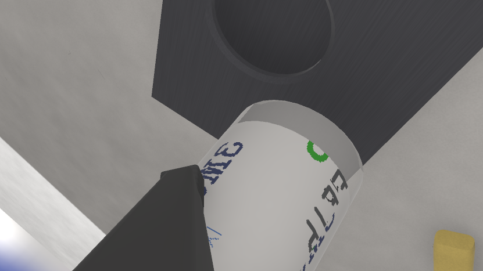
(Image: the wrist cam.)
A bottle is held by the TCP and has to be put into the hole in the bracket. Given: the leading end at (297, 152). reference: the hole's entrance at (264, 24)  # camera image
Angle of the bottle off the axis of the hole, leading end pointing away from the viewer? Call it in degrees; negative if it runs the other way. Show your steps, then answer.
If it were straight, the bottle would be seen about 51° from end-on
It's seen about 51° from end-on
Its tail end leans 51 - 51 = 0°
Final answer: 0

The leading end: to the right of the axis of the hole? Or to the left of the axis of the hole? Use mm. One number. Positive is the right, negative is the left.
37.4

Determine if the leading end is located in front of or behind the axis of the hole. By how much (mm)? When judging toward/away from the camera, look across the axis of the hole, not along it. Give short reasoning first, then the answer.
Leading end at (297, 152), hole at (264, 24)
Gap along the axis ≈ 30.4 mm
Pushed straight in, it lands at (330, 100)
Its miss has a component of 22.3 px away from the viewer
Scale that way ≈ 2.1 px/mm
Offset = 22.3 / 2.1 = 10.6 mm
Final answer: behind, 10.6 mm

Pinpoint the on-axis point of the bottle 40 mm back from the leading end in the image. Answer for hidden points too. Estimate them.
(238, 236)

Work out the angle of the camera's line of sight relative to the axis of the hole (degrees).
40 deg
